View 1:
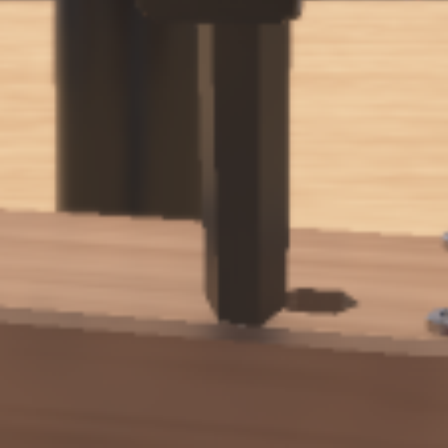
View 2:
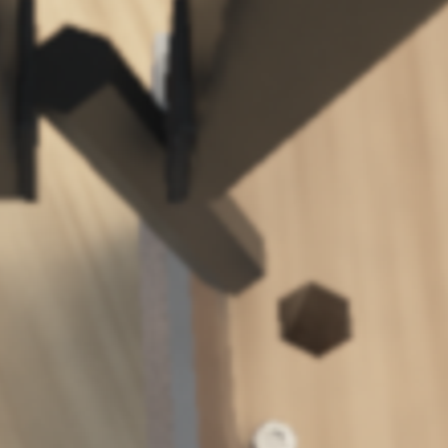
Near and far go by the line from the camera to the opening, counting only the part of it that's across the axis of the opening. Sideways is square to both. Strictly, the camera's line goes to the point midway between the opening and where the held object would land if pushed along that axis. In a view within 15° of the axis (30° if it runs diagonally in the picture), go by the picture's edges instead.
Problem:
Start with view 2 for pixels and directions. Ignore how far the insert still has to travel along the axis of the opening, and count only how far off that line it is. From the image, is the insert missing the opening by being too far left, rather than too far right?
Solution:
Yes

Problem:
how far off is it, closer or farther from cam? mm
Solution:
farther, 2.6 mm

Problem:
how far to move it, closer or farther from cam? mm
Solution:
closer, 2.6 mm

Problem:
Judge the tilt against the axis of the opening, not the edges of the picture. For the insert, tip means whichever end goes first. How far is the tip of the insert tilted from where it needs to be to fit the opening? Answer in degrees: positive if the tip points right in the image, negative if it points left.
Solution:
+19°

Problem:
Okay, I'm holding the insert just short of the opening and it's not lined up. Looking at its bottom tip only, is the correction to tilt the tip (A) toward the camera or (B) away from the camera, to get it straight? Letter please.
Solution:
A

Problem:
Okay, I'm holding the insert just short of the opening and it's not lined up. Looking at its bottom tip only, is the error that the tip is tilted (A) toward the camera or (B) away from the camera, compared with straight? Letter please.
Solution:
B
